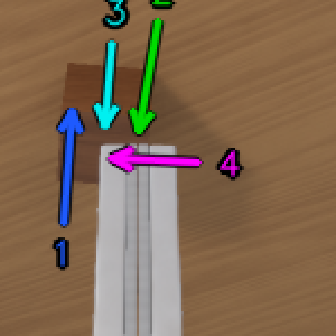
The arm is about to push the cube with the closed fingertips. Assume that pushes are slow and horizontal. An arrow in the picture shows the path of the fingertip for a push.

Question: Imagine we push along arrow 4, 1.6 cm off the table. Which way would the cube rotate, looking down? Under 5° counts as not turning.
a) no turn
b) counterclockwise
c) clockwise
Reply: c
